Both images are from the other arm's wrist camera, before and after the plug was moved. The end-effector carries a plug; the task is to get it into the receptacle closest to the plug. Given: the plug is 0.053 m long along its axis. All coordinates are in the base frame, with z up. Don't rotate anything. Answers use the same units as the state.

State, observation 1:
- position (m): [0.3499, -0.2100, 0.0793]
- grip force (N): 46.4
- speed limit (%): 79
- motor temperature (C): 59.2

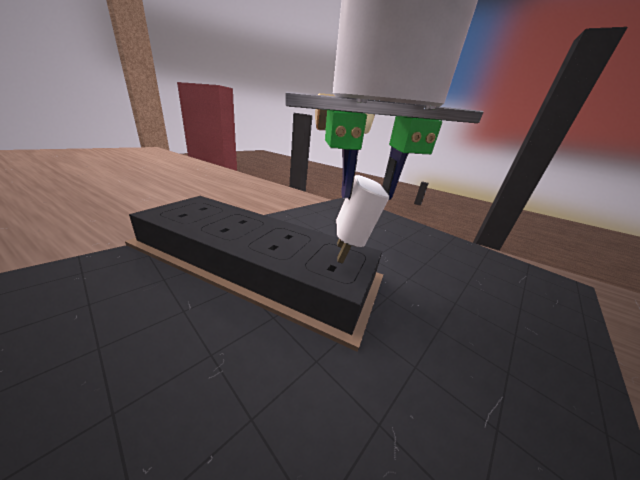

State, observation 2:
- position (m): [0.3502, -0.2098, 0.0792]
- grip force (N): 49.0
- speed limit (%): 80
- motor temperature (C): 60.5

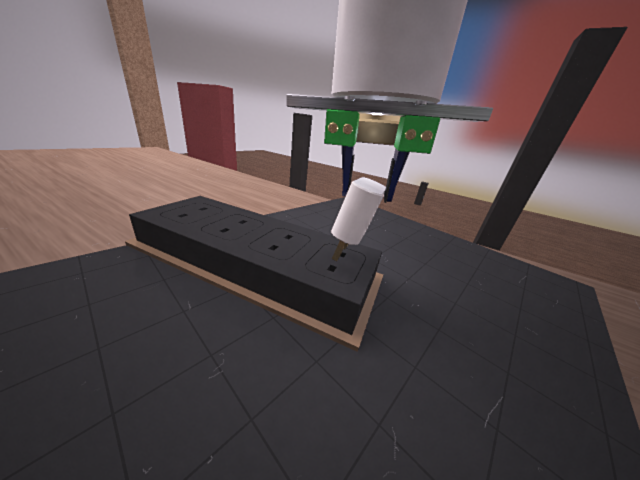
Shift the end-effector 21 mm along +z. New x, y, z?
[0.3502, -0.2098, 0.1002]

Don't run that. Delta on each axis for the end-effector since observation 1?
[0.0003, 0.0002, -0.0001]

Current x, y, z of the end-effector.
[0.3502, -0.2098, 0.0792]
